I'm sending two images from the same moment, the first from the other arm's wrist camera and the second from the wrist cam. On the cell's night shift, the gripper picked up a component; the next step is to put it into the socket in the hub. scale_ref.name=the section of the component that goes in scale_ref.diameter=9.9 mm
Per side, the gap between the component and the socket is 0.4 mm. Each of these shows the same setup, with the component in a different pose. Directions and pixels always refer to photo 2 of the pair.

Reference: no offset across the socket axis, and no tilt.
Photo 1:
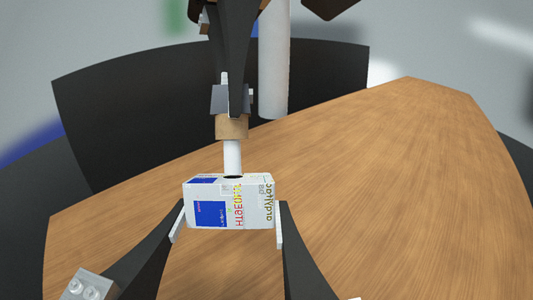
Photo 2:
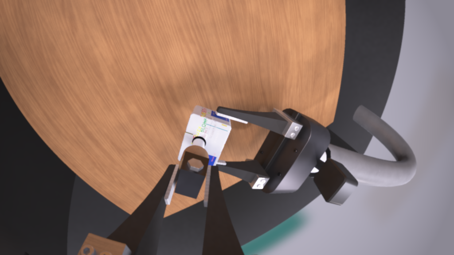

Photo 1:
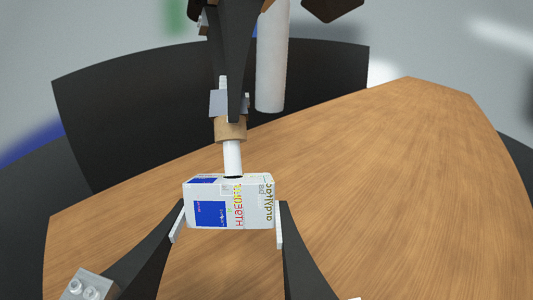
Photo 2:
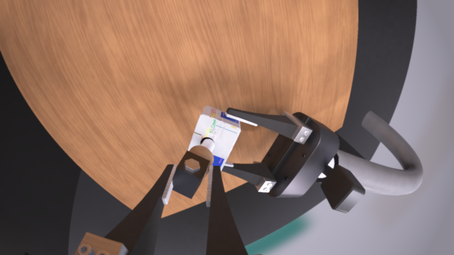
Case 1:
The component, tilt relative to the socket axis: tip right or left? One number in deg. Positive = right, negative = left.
9.5
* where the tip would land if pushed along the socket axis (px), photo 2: (209, 143)

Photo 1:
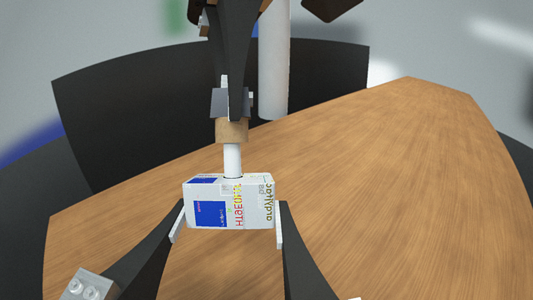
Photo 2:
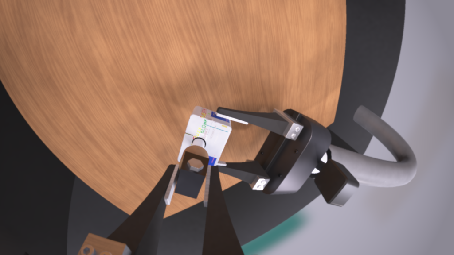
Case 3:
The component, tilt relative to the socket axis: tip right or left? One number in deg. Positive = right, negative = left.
0.0
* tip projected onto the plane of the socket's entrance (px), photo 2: (198, 143)

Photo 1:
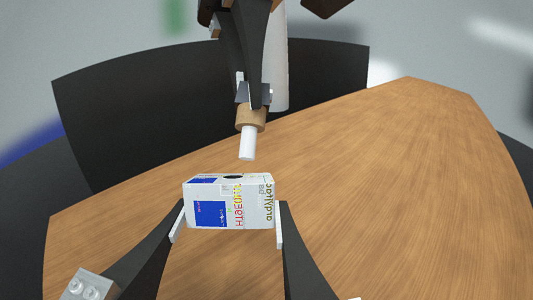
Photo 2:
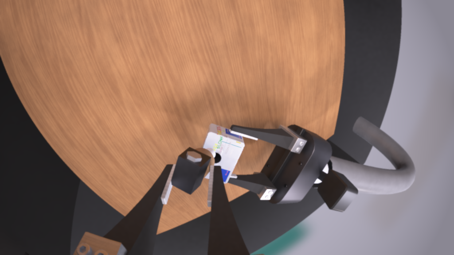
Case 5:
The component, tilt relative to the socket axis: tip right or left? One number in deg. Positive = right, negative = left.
14.3
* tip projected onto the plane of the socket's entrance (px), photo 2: (210, 148)

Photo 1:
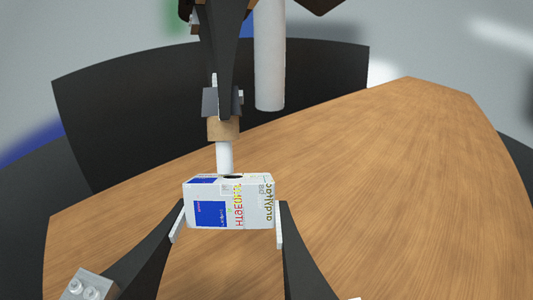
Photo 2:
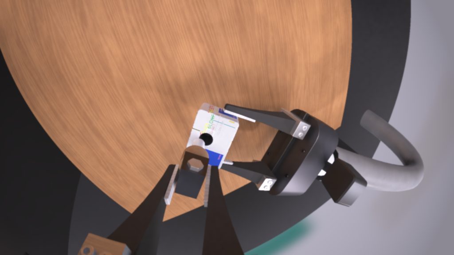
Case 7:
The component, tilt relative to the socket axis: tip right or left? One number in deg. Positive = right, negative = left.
-3.0
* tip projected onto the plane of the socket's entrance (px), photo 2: (199, 142)
